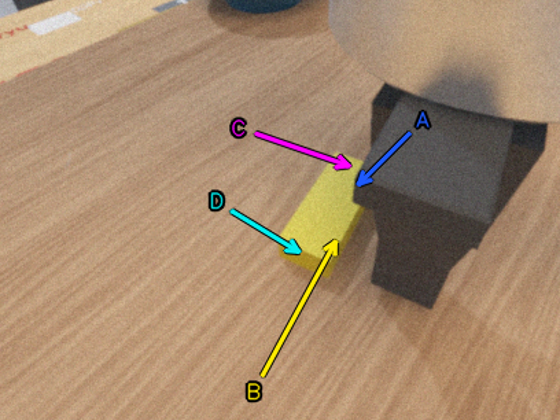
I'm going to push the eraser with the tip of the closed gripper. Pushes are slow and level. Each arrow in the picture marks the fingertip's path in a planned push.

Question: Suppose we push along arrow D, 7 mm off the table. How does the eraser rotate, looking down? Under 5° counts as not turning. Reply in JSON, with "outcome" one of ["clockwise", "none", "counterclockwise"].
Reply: {"outcome": "counterclockwise"}
